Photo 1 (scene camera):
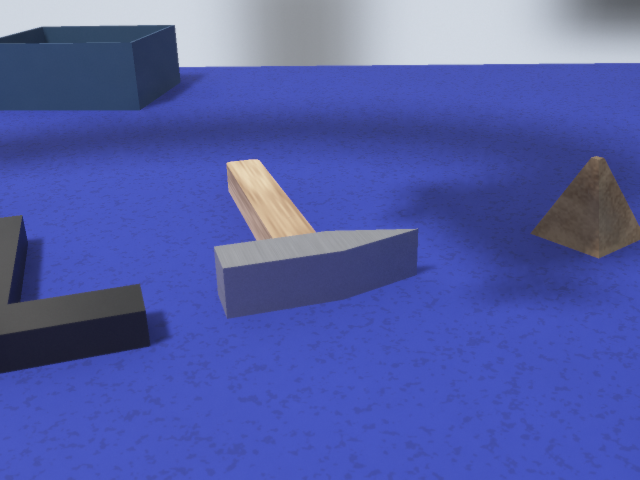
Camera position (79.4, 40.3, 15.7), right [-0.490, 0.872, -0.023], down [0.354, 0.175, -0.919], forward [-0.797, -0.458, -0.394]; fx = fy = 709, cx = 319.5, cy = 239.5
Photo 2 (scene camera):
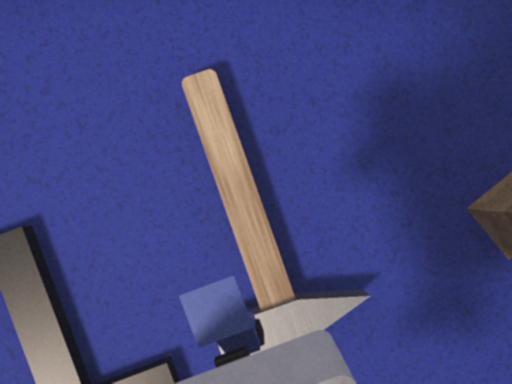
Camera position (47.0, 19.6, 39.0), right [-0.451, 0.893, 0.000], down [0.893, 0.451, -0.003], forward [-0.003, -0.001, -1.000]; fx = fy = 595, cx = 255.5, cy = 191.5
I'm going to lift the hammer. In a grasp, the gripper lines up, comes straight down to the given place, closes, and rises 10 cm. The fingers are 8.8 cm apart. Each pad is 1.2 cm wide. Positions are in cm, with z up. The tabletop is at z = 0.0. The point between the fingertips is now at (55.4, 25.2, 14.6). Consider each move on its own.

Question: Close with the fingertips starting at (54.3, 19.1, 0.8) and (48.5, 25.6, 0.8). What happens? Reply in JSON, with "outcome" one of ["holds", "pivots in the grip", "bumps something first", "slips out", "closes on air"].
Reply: {"outcome": "holds"}

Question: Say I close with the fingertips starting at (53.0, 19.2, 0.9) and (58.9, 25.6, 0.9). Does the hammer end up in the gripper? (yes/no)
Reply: yes

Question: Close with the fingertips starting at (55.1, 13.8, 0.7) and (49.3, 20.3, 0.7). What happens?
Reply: A finger hits the hammer on the way in.
